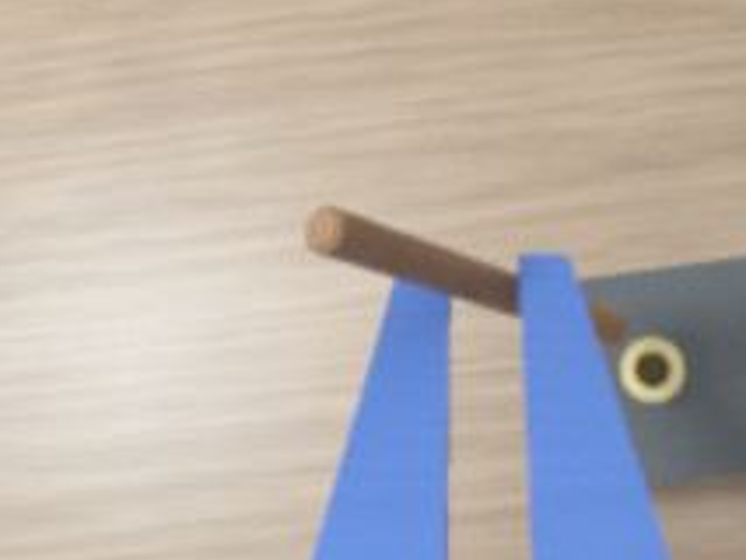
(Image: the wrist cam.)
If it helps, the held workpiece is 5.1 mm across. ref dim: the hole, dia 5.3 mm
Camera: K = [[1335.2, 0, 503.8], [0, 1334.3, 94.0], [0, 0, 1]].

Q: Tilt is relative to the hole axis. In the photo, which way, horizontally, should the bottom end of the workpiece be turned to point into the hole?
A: Left
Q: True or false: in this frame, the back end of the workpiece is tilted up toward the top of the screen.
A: True
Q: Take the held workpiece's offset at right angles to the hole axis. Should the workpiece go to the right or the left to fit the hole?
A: It should go to the right.
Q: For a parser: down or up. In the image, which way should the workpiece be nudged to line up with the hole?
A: down
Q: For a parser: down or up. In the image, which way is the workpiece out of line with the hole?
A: up
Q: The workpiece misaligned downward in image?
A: No
